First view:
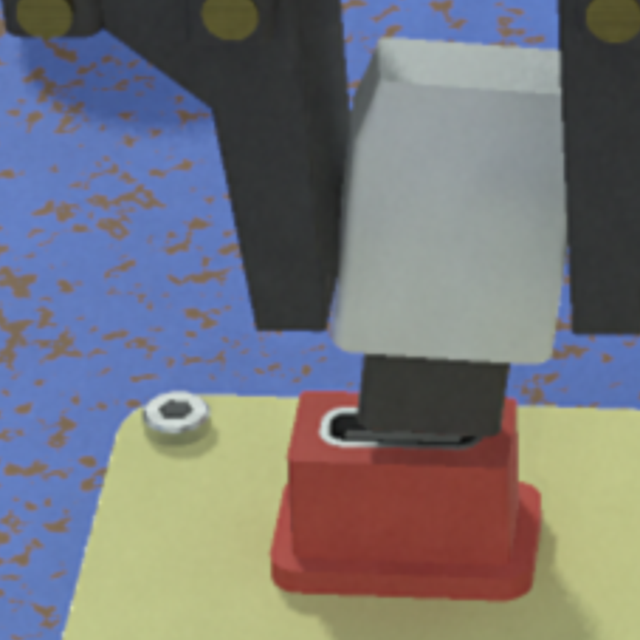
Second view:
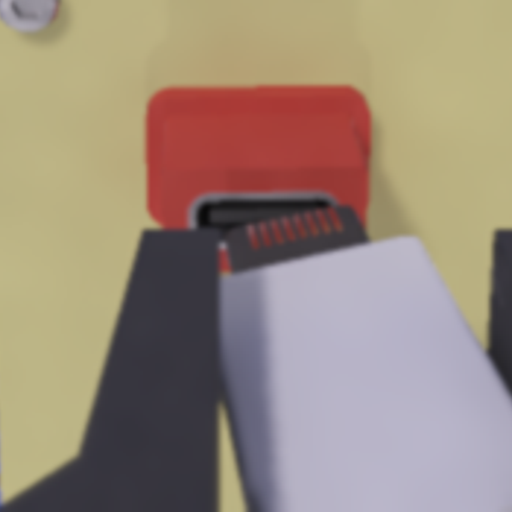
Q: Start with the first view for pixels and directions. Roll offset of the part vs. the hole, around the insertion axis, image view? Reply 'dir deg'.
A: ccw 8
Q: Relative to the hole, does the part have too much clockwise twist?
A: No.
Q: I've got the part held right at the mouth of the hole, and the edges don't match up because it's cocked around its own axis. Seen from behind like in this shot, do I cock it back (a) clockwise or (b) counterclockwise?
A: a
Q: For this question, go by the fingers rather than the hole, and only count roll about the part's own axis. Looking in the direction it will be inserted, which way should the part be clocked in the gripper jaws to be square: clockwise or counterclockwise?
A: Clockwise
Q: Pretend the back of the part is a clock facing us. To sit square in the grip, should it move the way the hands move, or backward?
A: It should move the way the hands move, 8°.
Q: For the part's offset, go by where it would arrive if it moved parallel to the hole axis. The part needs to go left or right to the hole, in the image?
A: Left
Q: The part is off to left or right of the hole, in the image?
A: Right
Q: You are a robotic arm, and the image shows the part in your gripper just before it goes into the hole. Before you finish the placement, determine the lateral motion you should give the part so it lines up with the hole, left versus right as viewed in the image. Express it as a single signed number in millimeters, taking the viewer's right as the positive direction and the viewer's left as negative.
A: -2 mm
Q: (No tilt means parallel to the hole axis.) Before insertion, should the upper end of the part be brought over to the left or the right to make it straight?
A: left
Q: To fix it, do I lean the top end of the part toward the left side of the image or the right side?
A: Left side
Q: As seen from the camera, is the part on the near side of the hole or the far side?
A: near
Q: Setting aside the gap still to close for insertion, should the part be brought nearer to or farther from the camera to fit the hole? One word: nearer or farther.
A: farther
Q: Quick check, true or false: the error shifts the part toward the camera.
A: True
